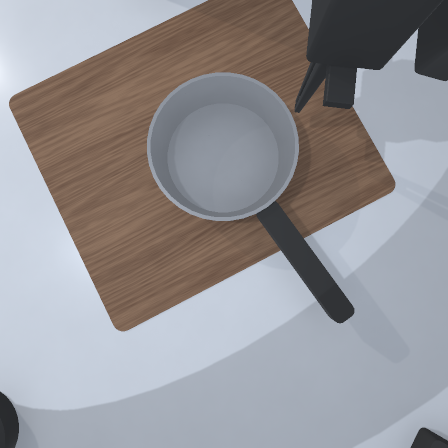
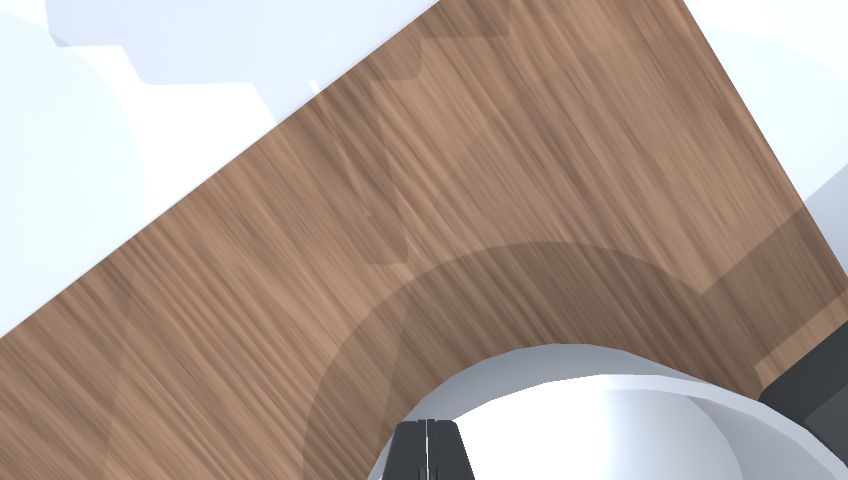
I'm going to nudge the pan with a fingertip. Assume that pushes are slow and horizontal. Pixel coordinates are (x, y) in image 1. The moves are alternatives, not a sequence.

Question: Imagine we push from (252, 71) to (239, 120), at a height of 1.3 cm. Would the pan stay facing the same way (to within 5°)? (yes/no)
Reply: yes

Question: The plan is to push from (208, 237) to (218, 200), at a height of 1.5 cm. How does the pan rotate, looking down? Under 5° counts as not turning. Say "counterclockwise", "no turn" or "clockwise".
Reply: no turn

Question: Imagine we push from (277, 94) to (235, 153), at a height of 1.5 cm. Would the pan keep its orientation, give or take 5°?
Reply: Yes

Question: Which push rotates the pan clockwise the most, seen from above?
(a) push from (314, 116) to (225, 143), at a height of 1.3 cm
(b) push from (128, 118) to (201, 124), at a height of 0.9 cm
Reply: (b)

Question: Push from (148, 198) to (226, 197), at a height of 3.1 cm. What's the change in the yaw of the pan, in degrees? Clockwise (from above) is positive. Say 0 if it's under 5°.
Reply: -27

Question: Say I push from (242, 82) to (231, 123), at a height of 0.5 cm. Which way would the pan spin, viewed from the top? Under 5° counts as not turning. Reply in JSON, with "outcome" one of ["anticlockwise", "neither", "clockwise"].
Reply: {"outcome": "neither"}

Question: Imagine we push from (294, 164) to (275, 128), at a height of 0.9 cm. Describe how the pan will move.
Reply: It slides, and turns counterclockwise by about 20° (seen from above).

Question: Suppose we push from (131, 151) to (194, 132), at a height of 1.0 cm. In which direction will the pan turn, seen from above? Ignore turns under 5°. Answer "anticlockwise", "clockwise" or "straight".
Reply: clockwise

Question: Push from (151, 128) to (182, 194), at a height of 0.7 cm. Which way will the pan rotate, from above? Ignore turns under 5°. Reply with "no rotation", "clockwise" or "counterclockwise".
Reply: counterclockwise
